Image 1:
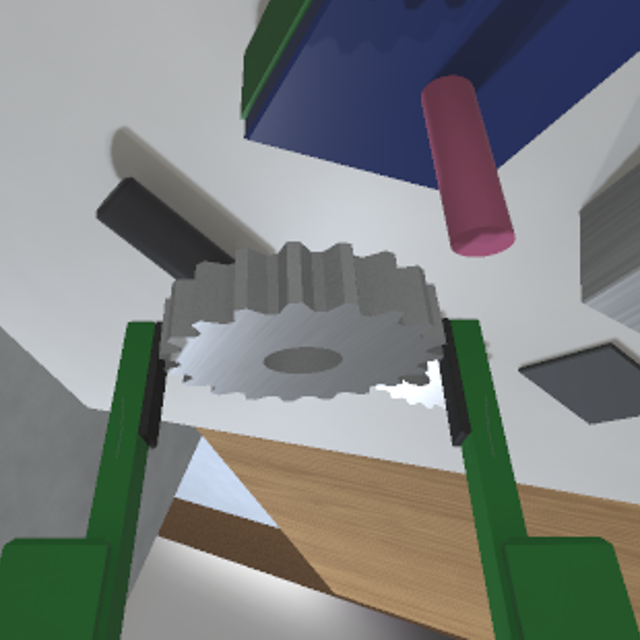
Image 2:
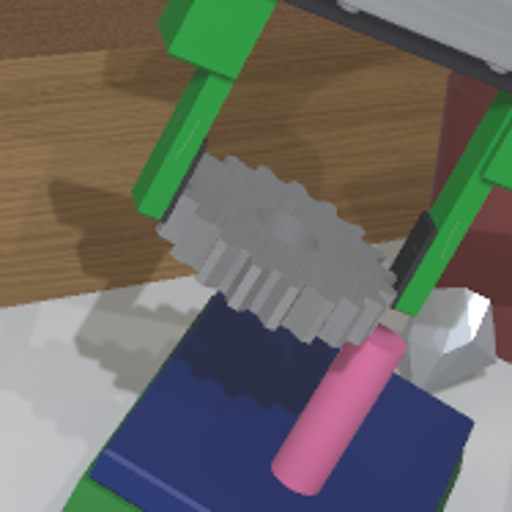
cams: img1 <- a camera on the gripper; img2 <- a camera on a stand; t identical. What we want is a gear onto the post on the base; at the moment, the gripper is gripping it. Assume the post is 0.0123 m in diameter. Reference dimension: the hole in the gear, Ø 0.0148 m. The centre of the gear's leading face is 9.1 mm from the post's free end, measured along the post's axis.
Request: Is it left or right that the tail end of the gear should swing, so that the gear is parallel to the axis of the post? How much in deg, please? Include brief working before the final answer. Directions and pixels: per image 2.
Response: Leading end at [263, 268]
10 mm back along its center line: [286, 230]
If it were straight, that would be at [285, 230]
The difference has a component of 1.2 px right
At about 4.82 px/mm, that's 1.2 / 4.82 = 0.2 mm
Its tail end leans asin(0.2 / 10) = 1° that way, so its leading end points left
Answer: 1° left

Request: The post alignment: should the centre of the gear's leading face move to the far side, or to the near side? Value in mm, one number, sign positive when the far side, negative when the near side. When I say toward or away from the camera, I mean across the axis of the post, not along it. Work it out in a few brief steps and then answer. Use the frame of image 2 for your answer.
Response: Image 2: leading end at [263, 268], post at [381, 336]
Image 1: leading end at [300, 307], post at [482, 242]
Let g be the gap along the axis, d the offset away from image 2's camera, and s the offset to the right in image 2
s ≈ -29.0 mm
In image 2 it looks -0.7 mm out along the axis: 0.92 g + 0.39 d + 0.01 s = -0.7
In image 1 it looks 6.3 mm out along the axis: 0.89 g - 0.33 d + 0.32 s = 6.3
Solving: g = 9.1 mm, d = -22.6 mm
Answer: 22.6
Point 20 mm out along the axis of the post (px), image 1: [507, 344]
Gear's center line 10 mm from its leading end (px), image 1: [302, 358]
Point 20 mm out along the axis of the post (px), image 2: [427, 263]
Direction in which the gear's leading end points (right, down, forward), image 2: [-0.46, 0.78, 0.42]
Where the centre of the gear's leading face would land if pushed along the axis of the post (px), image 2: [243, 303]
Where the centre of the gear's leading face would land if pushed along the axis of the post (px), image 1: [299, 265]

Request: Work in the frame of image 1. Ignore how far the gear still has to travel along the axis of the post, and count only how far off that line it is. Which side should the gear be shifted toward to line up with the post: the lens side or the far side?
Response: the lens side

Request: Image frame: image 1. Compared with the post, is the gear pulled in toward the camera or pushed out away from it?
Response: Pushed out
